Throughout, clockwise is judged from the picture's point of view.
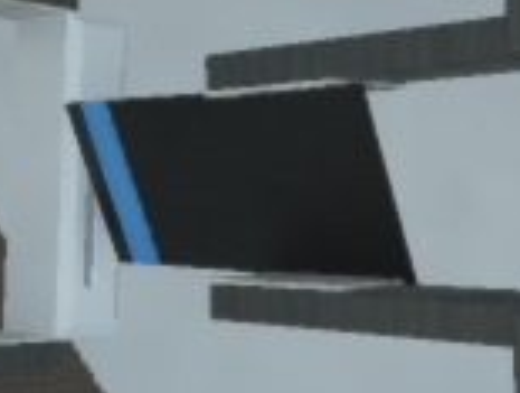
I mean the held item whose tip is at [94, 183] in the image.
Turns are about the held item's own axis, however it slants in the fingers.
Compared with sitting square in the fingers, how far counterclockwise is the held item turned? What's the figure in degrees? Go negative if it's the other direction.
22.6
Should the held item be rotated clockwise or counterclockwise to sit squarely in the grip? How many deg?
Clockwise, 22.6 deg
